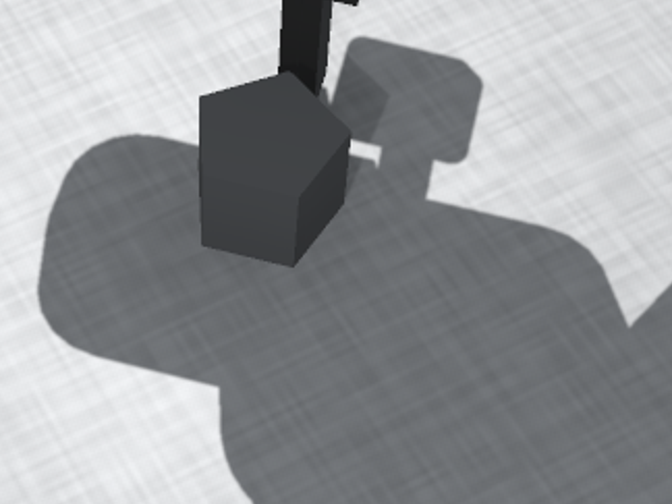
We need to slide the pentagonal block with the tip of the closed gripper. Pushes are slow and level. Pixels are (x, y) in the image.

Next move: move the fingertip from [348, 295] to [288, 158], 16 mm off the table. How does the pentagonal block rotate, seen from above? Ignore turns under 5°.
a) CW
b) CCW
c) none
b
